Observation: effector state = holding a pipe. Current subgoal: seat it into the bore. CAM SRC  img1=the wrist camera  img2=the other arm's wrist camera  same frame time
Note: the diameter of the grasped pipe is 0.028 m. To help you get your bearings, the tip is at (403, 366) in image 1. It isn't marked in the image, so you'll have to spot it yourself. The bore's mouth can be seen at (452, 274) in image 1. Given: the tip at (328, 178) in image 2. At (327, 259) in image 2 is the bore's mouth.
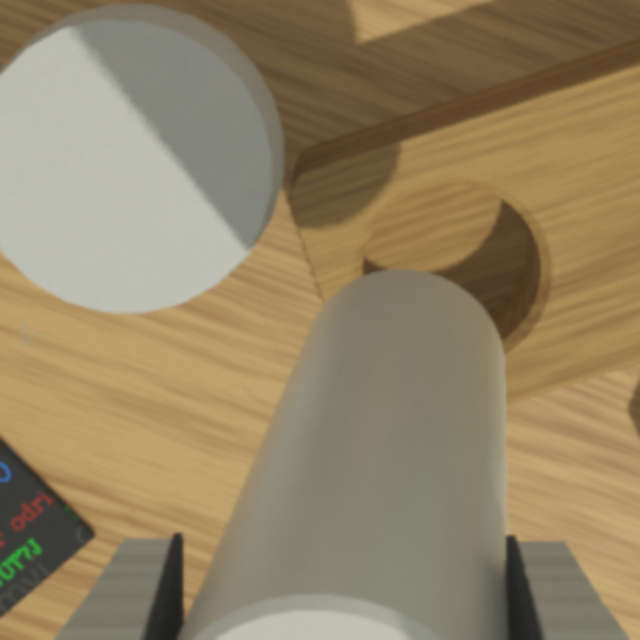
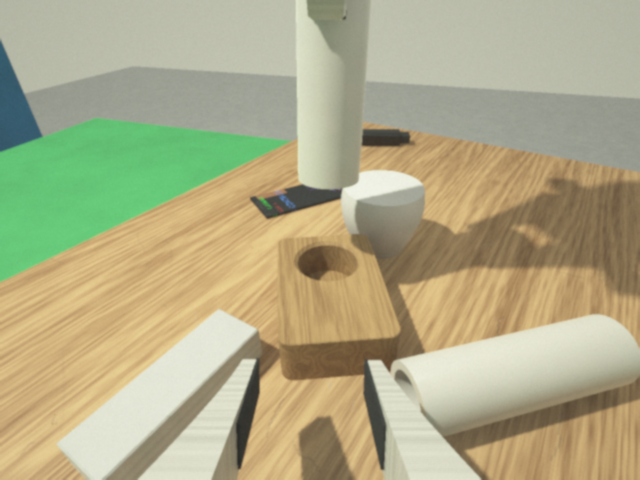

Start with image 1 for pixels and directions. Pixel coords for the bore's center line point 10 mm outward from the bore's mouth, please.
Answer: (456, 292)
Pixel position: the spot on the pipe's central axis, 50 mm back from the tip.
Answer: (369, 536)
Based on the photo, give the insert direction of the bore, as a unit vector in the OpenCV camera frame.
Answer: [-0.01, -0.19, 0.98]
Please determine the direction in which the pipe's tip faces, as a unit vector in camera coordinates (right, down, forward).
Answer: [0.10, -0.19, 0.98]
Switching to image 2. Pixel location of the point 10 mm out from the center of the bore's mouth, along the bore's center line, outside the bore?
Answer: (327, 243)
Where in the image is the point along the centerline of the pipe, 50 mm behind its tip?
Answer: (331, 57)
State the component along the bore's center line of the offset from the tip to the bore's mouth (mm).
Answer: 39 mm
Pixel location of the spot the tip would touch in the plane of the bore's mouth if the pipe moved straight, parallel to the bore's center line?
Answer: (328, 248)
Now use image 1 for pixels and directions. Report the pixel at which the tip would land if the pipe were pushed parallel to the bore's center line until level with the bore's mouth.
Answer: (394, 284)
